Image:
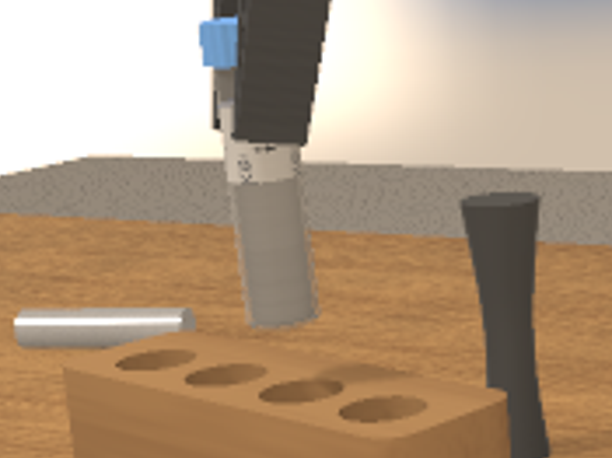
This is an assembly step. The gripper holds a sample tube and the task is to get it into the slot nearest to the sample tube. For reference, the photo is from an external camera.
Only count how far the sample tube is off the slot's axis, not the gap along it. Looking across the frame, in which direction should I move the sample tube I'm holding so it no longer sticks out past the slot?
To the right.

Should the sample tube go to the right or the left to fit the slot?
It should go to the right.

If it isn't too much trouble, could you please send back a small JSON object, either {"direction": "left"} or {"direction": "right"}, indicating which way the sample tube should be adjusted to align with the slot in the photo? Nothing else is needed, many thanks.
{"direction": "right"}

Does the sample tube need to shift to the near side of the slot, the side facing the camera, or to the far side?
near

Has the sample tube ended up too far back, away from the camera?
Yes
